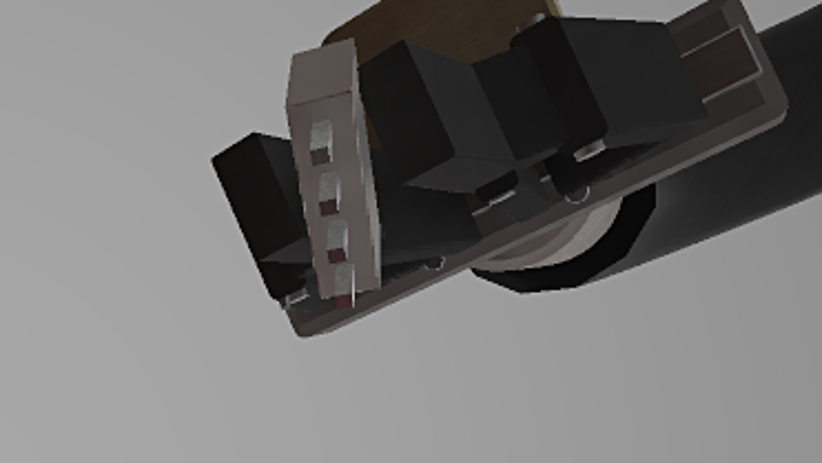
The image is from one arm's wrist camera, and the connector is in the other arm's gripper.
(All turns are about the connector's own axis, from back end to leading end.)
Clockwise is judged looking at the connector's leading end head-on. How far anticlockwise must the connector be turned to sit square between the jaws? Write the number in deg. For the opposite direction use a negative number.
20
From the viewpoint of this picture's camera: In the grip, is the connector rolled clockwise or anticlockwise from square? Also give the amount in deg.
clockwise, 20 degrees
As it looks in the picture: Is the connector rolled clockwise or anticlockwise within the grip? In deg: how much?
clockwise, 20 degrees
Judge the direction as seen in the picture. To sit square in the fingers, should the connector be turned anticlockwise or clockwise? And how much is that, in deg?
anticlockwise, 20 degrees
